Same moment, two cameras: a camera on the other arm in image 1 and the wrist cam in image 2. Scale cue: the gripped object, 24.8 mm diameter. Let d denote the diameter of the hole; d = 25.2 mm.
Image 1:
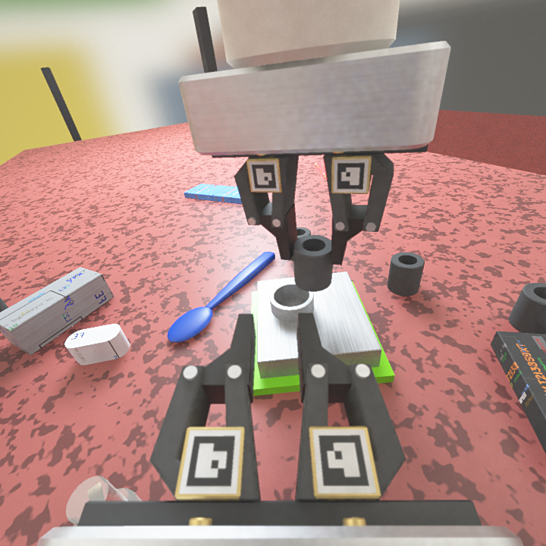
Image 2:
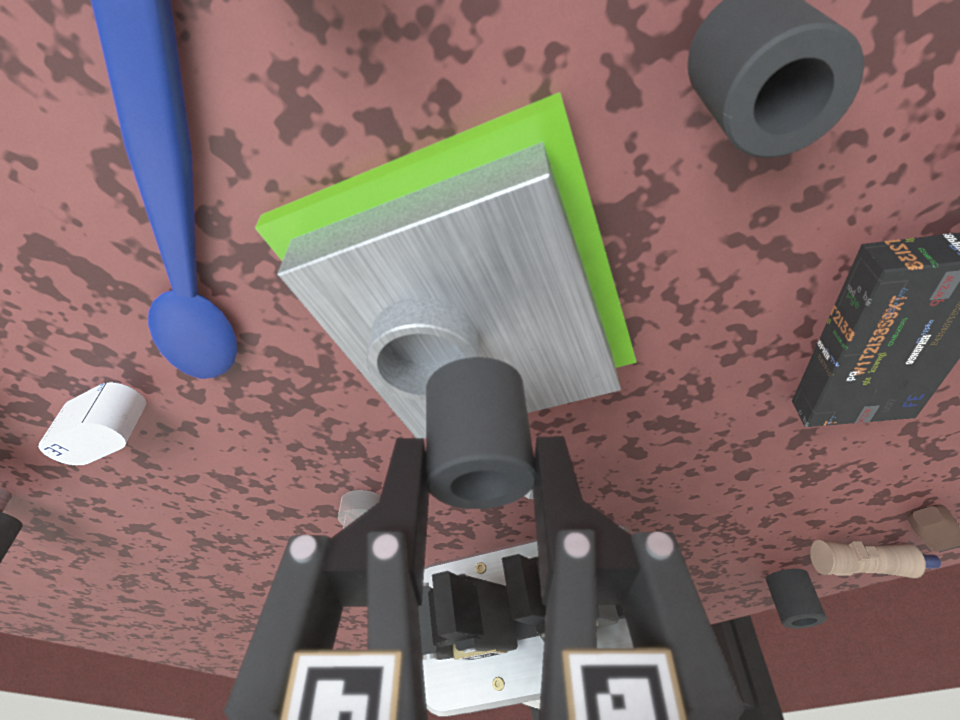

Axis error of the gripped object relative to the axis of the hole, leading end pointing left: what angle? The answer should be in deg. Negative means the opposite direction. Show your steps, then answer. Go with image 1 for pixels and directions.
Leading end at (312, 279)
20 mm back along its center line: (313, 254)
If it were straight, that would be at (312, 253)
The difference has a component of 1.3 px right
At about 1.62 px/mm, that's 1.3 / 1.62 = 0.8 mm
Its back end leans asin(0.8 / 20) = 2° that way, so its leading end points left
Final answer: 2
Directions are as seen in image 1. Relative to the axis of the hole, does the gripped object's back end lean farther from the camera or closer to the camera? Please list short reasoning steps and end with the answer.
If it were straight, the gripped object would be seen about 54° from end-on
It's seen about 50° from end-on
Its back end leans 54 - 50 = 4° closer to the camera, so its leading end points farther from the camera
Final answer: Closer
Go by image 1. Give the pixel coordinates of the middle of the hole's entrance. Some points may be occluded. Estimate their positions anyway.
(291, 294)
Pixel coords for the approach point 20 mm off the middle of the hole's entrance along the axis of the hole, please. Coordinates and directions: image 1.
(289, 271)
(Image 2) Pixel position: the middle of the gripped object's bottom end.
(474, 388)
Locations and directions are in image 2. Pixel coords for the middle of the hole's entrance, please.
(422, 366)
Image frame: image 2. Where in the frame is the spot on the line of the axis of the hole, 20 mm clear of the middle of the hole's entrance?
(417, 425)
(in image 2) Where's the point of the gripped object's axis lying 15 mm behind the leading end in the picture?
(478, 439)
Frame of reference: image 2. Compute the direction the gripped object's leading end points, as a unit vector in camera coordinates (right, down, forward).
[-0.06, -0.76, 0.64]
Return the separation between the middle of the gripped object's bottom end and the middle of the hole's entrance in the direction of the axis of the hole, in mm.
12.1
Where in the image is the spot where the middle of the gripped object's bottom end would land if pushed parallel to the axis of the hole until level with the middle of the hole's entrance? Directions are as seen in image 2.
(474, 354)
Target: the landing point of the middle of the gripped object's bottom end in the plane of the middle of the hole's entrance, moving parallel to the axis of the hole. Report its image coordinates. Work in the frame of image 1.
(313, 293)
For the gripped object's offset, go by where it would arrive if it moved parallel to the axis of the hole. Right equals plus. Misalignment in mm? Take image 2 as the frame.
14.1 mm
